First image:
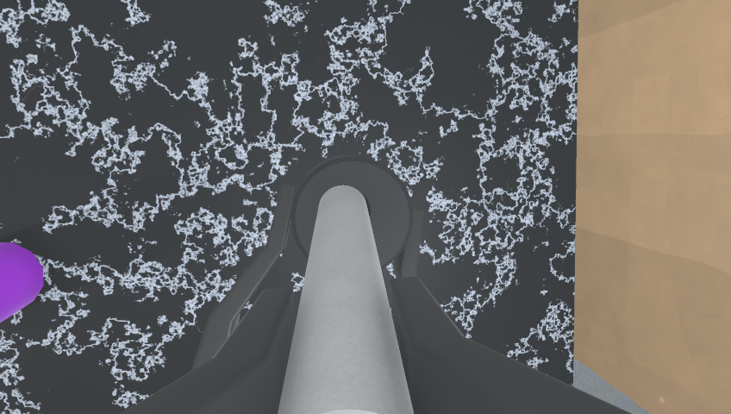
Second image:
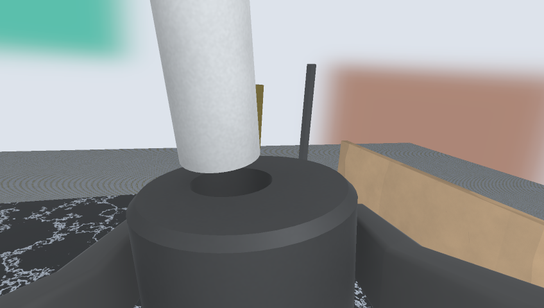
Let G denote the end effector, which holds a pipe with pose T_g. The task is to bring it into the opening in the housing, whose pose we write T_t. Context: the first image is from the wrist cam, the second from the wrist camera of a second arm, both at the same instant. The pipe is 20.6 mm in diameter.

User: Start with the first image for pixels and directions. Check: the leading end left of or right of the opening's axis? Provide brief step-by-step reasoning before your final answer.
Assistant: Leading end at (342, 208), opening at (346, 212)
Gap along the axis ≈ 6.5 mm
Pushed straight in, it lands at (342, 206)
Its miss has a component of 4.6 px left
Scale that way ≈ 2.26 px/mm
Offset = 4.6 / 2.26 = 2.0 mm
Answer: Left
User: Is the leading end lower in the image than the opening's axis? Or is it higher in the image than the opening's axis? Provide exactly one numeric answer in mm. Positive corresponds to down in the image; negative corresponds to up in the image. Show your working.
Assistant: Leading end at (342, 208), opening at (346, 212)
Gap along the axis ≈ 6.5 mm
Pushed straight in, it lands at (342, 206)
Its miss has a component of 5.3 px up in the image
Scale that way ≈ 2.24 px/mm
Offset = 5.3 / 2.24 = 2.4 mm
Answer: -2.4
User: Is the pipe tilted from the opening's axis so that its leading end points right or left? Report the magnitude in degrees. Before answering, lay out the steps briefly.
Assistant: Leading end at (342, 208)
50 mm back along its center line: (343, 251)
If it were straight, that would be at (351, 230)
The difference has a component of 7.7 px left
At about 3.21 px/mm, that's 7.7 / 3.21 = 2.4 mm
Its back end leans asin(2.4 / 50) = 3° that way, so its leading end points right
Answer: Right, 3°
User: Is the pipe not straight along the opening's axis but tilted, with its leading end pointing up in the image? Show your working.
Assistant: Leading end at (342, 208)
50 mm back along its center line: (343, 251)
If it were straight, that would be at (351, 230)
The difference has a component of 20.7 px down in the image
At about 3.15 px/mm, that's 20.7 / 3.15 = 6.6 mm
Its back end leans asin(6.6 / 50) = 8° that way, so its leading end points up in the image
Answer: Yes
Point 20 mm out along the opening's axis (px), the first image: (349, 219)
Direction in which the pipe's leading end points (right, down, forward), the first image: [-0.06, -0.26, 0.96]
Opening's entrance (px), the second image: (231, 180)
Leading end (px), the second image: (220, 155)
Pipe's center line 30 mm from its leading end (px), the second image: (204, 30)
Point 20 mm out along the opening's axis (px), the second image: (225, 102)
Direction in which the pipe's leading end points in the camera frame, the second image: [0.05, 0.92, 0.40]
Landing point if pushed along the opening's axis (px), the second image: (222, 178)
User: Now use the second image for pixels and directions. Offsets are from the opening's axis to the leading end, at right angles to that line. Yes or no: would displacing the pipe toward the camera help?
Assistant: Yes
